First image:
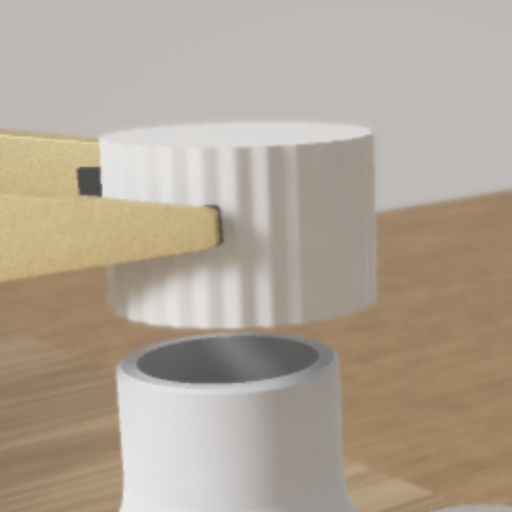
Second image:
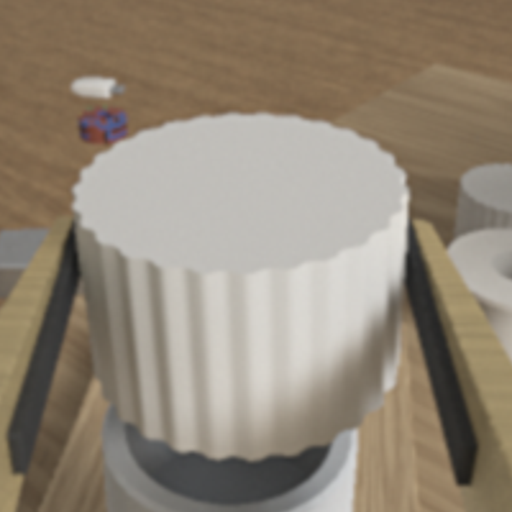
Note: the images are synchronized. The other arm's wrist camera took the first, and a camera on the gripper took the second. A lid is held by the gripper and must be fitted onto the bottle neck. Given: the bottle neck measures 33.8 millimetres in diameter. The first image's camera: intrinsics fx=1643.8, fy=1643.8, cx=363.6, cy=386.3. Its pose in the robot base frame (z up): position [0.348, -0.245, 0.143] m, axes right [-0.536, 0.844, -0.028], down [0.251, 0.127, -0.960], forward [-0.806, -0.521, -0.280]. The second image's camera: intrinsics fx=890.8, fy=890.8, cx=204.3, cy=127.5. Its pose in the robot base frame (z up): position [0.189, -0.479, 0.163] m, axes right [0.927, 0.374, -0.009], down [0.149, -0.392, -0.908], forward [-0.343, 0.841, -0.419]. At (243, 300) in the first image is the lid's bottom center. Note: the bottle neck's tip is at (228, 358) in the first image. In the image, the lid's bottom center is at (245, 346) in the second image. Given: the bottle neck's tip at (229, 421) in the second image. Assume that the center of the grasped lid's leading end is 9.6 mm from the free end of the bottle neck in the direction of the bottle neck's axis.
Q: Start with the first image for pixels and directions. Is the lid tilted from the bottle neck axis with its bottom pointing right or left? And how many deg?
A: 1° left
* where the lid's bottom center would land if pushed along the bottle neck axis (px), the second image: (244, 403)
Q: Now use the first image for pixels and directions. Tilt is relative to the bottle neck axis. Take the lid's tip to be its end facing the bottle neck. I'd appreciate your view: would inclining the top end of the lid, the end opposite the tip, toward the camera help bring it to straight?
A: Yes
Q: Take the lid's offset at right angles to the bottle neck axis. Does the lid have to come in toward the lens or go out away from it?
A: out
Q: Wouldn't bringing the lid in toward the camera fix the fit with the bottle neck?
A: No
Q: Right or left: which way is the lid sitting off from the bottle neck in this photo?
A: right
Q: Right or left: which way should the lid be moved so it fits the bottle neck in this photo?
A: left
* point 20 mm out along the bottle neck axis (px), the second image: (229, 296)
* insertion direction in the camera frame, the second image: [0.01, 0.91, 0.42]
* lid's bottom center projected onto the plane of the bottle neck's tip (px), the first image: (246, 363)
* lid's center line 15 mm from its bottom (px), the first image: (239, 200)
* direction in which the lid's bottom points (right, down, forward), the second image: [0.05, 0.91, 0.42]
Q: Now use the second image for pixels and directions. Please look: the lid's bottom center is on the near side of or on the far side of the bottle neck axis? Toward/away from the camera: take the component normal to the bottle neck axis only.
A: far side
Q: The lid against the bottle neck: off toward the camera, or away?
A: away
